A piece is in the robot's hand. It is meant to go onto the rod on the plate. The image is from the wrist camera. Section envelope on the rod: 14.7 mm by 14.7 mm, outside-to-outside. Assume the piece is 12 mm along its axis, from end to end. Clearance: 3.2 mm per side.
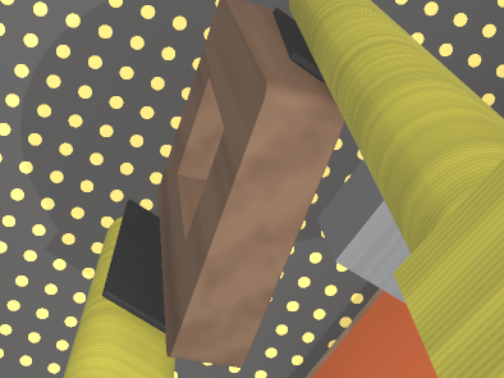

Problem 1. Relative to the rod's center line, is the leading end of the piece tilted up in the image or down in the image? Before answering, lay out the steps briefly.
Leading end at (261, 168)
10 mm back along its center line: (207, 156)
If it were straight, that would be at (214, 139)
The difference has a component of 17.9 px down in the image
At about 5.76 px/mm, that's 17.9 / 5.76 = 3.1 mm
Its rear end leans asin(3.1 / 10) = 18° that way, so its leading end points up in the image
Final answer: up

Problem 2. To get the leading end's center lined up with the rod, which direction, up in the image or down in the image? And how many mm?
2.3 mm up

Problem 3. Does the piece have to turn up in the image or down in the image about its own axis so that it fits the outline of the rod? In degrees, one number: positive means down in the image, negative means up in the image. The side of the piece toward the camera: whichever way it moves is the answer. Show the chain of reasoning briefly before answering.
Across its leading end, its midline runs from (220, 273) to (307, 47)
Matched to the rod, that would run from (222, 279) to (304, 44)
So it's rolled about 4° down in the image
Final answer: -4

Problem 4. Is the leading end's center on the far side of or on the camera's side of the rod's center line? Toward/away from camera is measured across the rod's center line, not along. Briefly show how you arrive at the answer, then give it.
Leading end at (261, 168), rod at (349, 208)
Gap along the axis ≈ 17.9 mm
Pushed straight on, it lands at (340, 217)
Its miss has a component of 3.4 px away from the camera
Scale that way ≈ 2.66 px/mm
Offset = 3.4 / 2.66 = 1.3 mm
Final answer: far side

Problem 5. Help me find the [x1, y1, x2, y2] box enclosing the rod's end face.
[317, 159, 387, 261]

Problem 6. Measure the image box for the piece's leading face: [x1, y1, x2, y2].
[207, 7, 352, 375]

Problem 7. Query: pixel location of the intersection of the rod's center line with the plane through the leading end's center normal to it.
(269, 158)

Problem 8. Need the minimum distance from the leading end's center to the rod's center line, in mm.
2.6
